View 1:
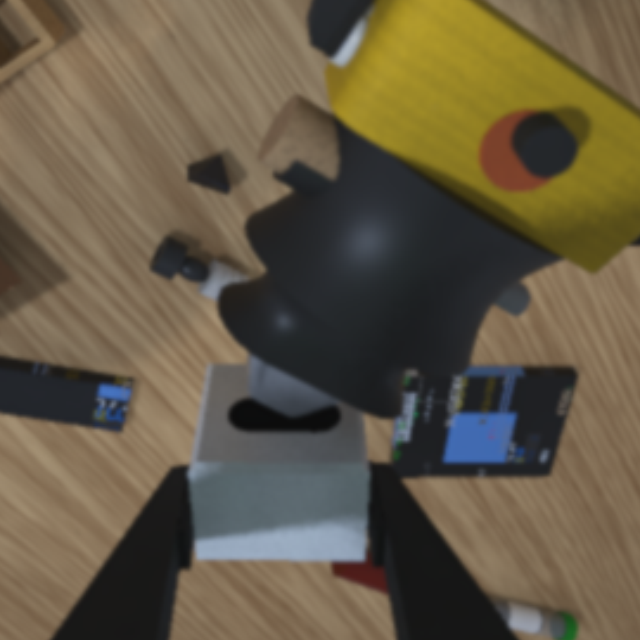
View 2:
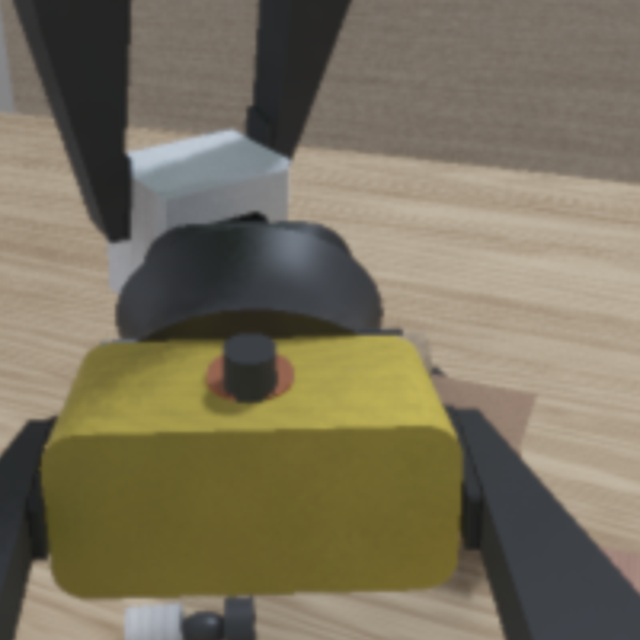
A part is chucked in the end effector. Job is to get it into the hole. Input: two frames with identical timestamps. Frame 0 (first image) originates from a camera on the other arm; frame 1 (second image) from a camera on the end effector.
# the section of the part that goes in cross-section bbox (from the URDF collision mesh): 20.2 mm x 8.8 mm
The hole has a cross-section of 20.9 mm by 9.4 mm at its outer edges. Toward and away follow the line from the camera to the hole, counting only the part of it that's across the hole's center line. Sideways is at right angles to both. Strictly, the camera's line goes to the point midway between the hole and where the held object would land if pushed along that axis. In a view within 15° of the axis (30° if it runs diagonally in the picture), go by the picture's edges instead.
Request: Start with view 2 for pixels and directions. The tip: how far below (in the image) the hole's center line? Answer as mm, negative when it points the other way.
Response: -2.2
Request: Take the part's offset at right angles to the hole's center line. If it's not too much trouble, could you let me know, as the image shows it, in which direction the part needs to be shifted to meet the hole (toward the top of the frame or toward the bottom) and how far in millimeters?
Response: Toward the bottom of the frame, 2.2 mm
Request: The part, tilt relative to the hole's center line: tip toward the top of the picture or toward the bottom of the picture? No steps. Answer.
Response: Up
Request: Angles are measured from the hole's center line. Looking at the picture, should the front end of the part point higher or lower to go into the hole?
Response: lower
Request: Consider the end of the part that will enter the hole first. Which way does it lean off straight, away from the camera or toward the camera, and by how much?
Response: Away from the camera, 25.3°
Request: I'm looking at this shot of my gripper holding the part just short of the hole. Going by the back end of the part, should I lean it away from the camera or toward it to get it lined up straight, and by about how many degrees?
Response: Away from the camera, 25.3°
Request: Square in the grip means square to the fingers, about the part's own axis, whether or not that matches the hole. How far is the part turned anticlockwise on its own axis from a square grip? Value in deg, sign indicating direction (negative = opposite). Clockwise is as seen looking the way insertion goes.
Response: 0.0
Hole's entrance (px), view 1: (284, 414)
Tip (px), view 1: (273, 399)
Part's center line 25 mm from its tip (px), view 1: (353, 299)
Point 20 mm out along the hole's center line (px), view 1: (282, 324)
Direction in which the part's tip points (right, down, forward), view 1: [-0.54, 0.75, 0.38]
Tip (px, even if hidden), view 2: (247, 241)
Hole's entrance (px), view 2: (226, 241)
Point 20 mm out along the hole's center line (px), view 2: (286, 281)
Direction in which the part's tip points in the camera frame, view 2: [-0.02, -0.30, 0.95]
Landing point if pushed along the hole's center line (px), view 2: (234, 232)
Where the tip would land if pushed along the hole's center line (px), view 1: (273, 419)
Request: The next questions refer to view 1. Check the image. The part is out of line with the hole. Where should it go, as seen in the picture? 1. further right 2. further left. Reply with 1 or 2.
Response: 1
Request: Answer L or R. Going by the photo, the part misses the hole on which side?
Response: L
